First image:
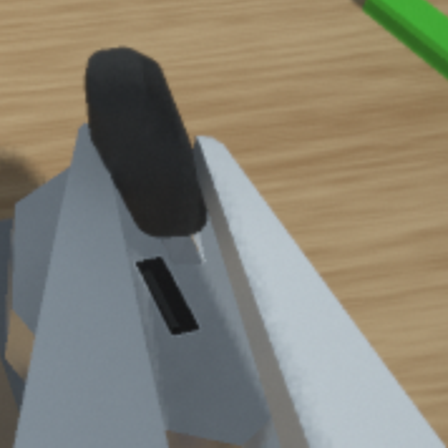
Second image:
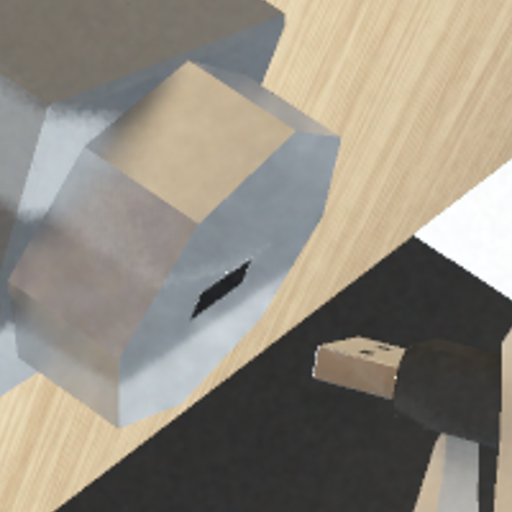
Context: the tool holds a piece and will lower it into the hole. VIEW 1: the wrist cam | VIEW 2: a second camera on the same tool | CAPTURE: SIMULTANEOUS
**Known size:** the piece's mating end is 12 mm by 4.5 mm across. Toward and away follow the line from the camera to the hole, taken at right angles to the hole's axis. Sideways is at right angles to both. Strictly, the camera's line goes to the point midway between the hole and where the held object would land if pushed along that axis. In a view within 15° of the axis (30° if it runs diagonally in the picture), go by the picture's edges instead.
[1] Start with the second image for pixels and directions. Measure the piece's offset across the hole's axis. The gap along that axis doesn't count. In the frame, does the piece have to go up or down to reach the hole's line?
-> It has to go down in the frame.

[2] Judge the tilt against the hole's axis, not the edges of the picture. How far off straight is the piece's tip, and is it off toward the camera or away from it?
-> 16°, away from the camera

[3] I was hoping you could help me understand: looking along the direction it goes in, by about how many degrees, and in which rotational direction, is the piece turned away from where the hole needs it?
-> 20° clockwise

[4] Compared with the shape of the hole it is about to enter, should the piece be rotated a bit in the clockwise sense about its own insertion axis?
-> No

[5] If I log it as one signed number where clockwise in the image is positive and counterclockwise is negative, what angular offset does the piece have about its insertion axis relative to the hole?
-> 20°

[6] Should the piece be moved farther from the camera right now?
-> No

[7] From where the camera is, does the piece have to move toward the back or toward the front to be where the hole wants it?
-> front

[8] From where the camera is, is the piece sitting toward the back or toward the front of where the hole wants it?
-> back

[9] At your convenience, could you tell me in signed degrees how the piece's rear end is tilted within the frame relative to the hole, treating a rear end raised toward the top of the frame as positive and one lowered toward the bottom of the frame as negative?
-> +18°

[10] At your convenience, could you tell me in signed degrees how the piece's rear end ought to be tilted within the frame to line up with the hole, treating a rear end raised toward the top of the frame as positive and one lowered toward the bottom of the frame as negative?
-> -18°

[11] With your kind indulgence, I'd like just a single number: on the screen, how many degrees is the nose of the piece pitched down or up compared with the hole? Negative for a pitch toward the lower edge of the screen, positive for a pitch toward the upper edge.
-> -18°
